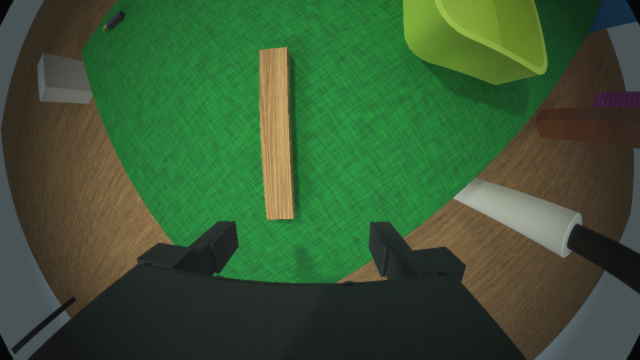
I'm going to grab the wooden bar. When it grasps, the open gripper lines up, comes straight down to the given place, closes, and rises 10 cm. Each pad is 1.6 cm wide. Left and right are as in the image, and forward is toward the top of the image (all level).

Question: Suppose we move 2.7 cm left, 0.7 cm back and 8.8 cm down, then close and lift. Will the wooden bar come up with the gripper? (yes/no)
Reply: yes
